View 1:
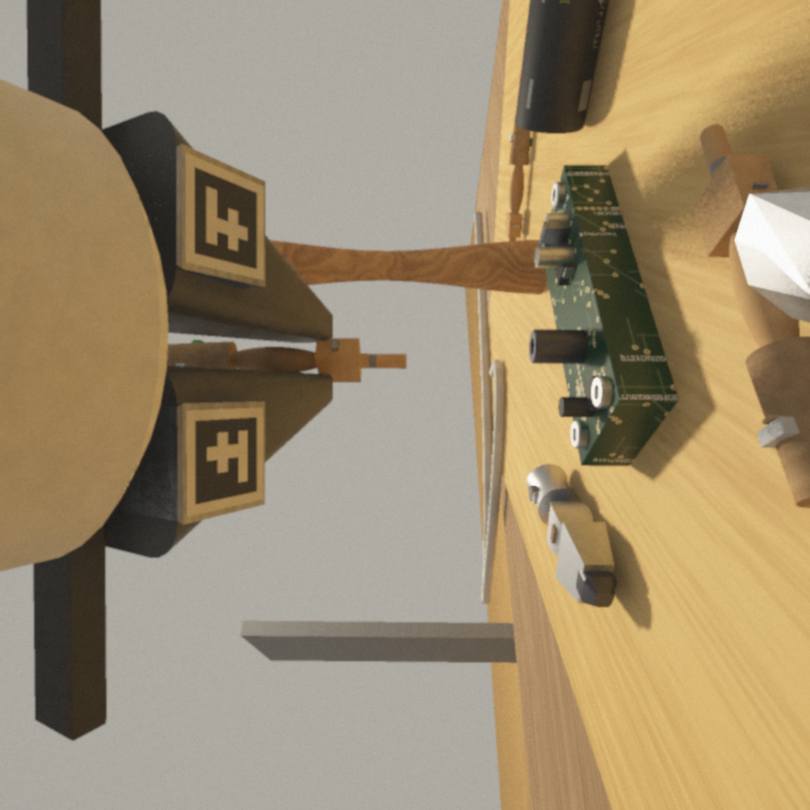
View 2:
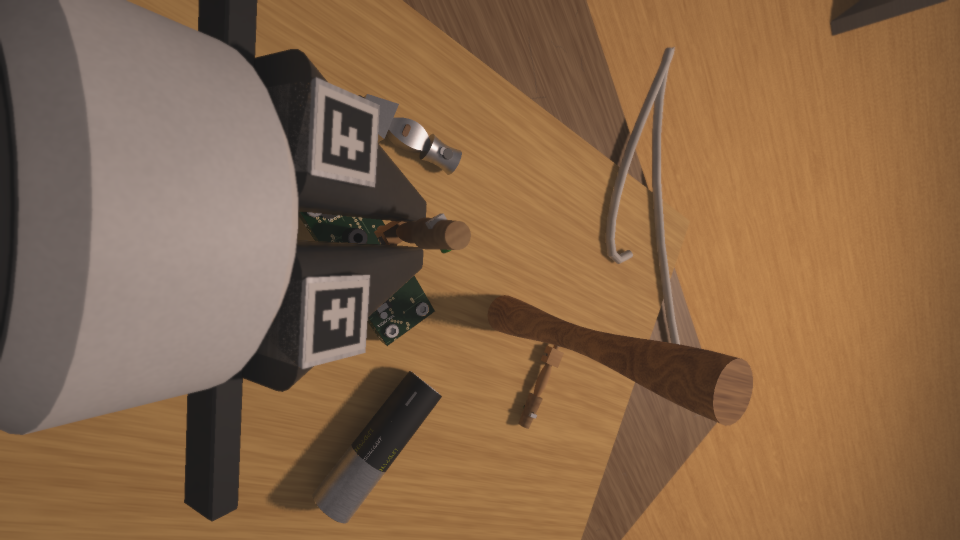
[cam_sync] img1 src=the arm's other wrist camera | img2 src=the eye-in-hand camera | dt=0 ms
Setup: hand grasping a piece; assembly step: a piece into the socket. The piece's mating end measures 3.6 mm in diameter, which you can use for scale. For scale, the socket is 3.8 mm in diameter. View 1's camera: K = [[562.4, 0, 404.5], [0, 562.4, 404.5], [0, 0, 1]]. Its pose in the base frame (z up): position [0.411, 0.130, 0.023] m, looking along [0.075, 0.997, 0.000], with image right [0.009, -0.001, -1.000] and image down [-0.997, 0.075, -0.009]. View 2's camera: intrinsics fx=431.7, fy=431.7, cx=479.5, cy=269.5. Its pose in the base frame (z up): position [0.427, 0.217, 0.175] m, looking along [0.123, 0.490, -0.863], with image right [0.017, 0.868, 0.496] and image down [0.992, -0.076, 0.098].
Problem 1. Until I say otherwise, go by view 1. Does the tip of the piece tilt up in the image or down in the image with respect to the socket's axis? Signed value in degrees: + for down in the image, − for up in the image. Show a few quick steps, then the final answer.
Tip at (406, 361)
50 mm back along its center line: (197, 359)
If it were straight, that would be at (197, 359)
The difference has a component of 0.0 px up in the image
At about 4.2 px/mm, that's 0.0 / 4.2 = 0.0 mm
Its tail end leans asin(0.0 / 50) = 0° that way
Answer: 0
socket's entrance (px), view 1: (532, 346)
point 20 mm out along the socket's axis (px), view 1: (447, 345)
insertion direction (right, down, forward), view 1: [1.00, 0.01, 0.00]
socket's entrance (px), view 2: (358, 238)
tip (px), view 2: (381, 230)
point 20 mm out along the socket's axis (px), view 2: (371, 239)
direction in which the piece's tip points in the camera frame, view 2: [-0.50, -0.10, 0.86]
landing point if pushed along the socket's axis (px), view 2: (360, 229)
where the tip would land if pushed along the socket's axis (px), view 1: (531, 362)

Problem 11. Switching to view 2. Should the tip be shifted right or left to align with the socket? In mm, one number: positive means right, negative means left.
-0.9

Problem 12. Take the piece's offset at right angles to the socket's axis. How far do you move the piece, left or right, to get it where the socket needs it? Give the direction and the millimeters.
0.9 mm left
